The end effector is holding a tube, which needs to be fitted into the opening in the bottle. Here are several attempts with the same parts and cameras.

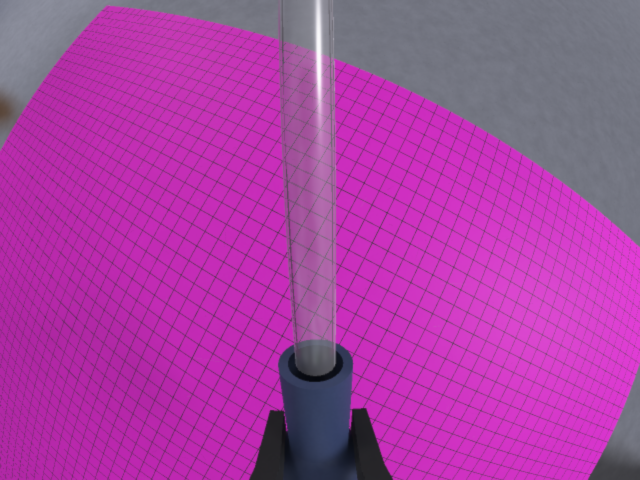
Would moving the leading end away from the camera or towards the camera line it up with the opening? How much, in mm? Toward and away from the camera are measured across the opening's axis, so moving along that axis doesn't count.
0 mm

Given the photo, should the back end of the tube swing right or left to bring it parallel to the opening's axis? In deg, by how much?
0 degrees

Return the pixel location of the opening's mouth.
[315, 362]

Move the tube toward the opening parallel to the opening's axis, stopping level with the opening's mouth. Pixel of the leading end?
[315, 362]

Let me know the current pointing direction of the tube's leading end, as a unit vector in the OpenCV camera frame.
[0.02, 0.93, 0.36]

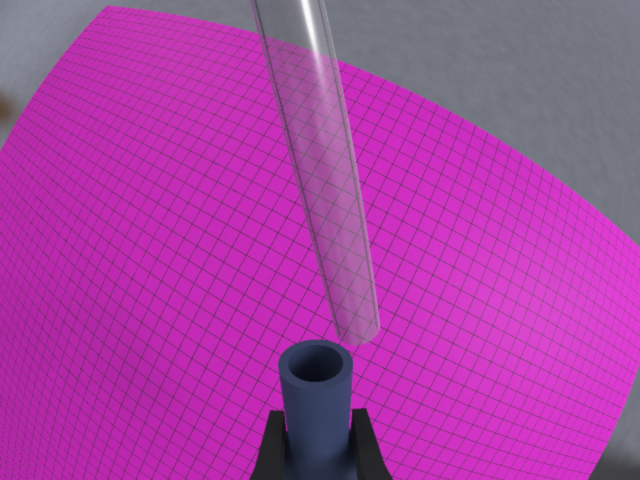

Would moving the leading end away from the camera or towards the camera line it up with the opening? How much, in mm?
2 mm away

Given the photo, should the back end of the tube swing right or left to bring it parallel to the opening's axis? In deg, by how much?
10 degrees right

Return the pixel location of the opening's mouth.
[315, 362]

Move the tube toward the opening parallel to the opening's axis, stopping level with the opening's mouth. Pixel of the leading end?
[355, 368]

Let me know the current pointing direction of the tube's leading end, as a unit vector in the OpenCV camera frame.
[0.20, 0.83, 0.53]
